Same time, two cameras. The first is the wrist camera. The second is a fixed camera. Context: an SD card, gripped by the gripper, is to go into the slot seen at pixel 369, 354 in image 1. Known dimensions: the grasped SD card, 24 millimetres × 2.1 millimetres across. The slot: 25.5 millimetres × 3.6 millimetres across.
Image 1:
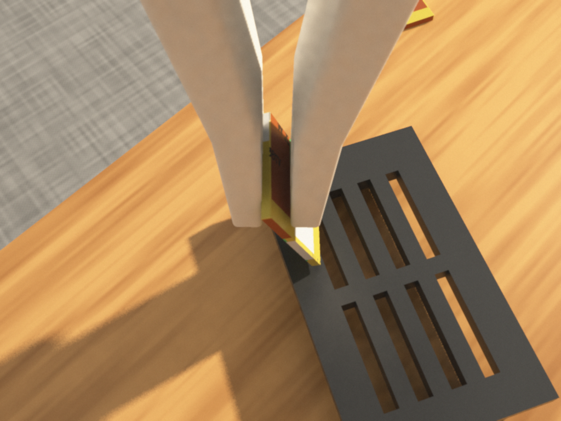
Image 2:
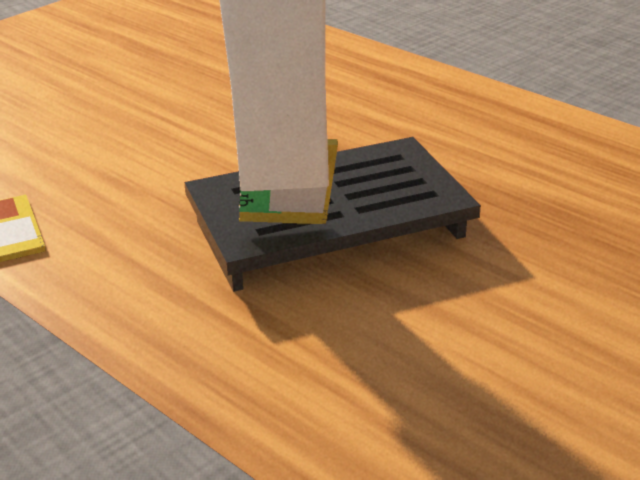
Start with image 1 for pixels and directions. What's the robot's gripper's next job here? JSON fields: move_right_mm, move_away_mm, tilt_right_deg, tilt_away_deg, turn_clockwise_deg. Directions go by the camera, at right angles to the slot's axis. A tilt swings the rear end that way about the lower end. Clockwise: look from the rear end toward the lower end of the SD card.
{"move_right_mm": 15.4, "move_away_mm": -31.5, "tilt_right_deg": 17, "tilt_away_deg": 8, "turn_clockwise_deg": -18}
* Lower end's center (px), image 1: [314, 219]
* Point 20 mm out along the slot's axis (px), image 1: [376, 327]
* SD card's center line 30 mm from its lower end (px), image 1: [269, 167]
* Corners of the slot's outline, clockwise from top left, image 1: [341, 305], [355, 301], [399, 408], [383, 413]
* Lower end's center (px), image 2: [282, 220]
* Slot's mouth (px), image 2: [397, 201]
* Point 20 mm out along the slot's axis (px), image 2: [399, 140]
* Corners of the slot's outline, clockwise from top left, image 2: [353, 207], [434, 190], [439, 196], [358, 214]
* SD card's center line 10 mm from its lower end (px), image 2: [284, 196]
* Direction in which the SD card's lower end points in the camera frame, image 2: [-0.09, 0.61, 0.79]
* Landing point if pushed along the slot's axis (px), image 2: [282, 227]
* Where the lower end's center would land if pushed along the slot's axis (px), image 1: [314, 223]
